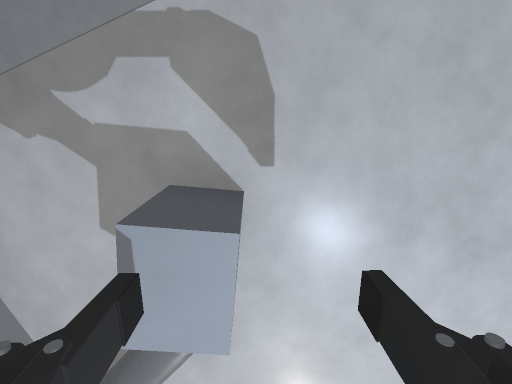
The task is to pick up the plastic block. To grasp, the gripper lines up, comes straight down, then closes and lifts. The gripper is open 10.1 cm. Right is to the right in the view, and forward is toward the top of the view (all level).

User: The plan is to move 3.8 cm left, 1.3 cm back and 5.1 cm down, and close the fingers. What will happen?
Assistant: It's held firmly, and lifts cleanly.
